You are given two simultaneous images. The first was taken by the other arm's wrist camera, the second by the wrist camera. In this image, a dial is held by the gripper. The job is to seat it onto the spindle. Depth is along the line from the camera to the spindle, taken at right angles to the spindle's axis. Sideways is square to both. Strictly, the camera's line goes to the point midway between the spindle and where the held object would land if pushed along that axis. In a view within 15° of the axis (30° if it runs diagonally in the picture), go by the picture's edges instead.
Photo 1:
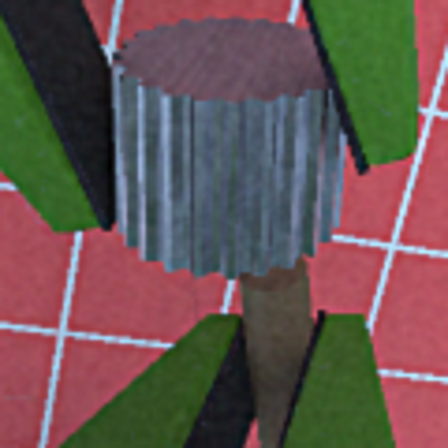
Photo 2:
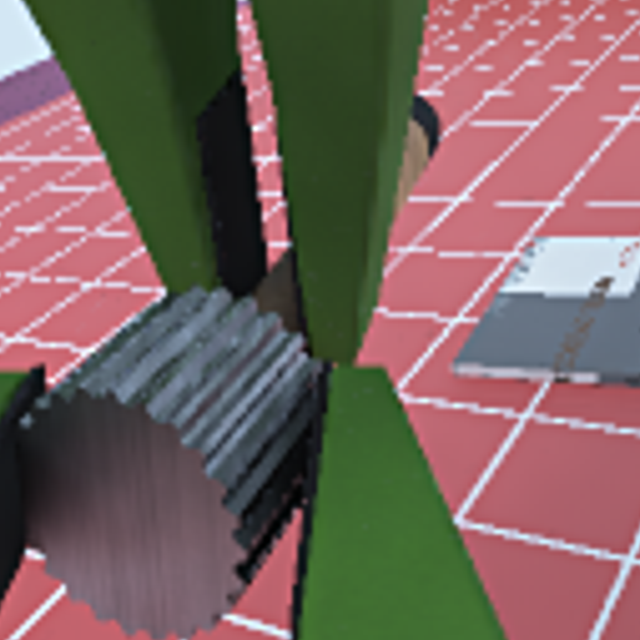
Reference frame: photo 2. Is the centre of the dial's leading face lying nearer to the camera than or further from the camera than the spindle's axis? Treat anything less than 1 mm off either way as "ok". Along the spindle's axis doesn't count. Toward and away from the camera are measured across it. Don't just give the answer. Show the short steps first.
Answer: Photo 2: leading end at x=227, y=396, spindle at x=241, y=373
Photo 1: leading end at x=232, y=212, spindle at x=272, y=269
Let g be the gap along the axis, d the offset away from photo 2's camera, and s the offset to the right in photo 2
s ≈ 0.2 mm
In photo 2 it looks 2.4 mm out along the axis: 0.61 g + 0.79 d = 2.4
In photo 1 it looks -3.5 mm across the axis (right is positive): 0.75 d - 0.67 s = -3.5
Solving: g = 9.7 mm, d = -4.5 mm
=> Nearer

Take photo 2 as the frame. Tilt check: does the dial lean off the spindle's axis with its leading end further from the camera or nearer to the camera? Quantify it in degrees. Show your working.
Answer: If it were straight, the dial would be seen about 39° from end-on
It's seen about 44° from end-on
Its back end leans 44 - 39 = 5° further from the camera, so its leading end points nearer to the camera
=> Nearer, 5°

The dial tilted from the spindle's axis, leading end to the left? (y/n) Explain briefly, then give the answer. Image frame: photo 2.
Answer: Leading end at x=227, y=396
10 mm back along its center line: x=170, y=460
If it were straight, that would be at x=184, y=462
The difference has a component of 12.6 px to the left
At about 11.8 px/mm, that's 12.6 / 11.8 = 1.1 mm
Its back end leans asin(1.1 / 10) = 6° that way, so its leading end points to the right
=> No
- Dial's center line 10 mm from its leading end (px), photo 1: x=234, y=125
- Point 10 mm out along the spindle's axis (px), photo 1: x=264, y=191
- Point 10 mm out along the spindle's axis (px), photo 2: x=203, y=429
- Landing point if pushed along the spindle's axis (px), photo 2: x=262, y=343
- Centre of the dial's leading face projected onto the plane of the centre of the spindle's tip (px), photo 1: x=242, y=290
